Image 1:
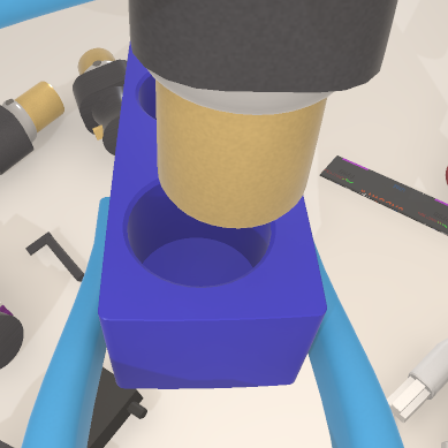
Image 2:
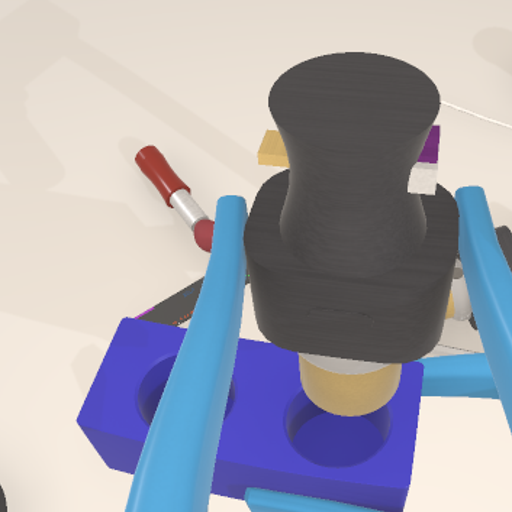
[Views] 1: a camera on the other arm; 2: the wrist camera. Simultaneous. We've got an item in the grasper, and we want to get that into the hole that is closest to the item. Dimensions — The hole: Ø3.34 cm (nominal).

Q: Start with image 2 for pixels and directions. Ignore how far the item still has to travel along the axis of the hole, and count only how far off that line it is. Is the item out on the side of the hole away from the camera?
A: Yes
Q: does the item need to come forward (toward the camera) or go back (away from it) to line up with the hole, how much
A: forward, 5.6 mm
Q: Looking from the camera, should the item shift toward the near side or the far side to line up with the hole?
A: Near side
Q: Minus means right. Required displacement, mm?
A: 3.6 mm
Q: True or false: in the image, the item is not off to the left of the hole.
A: True
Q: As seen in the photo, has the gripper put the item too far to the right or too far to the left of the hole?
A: It has put it too far to the right.
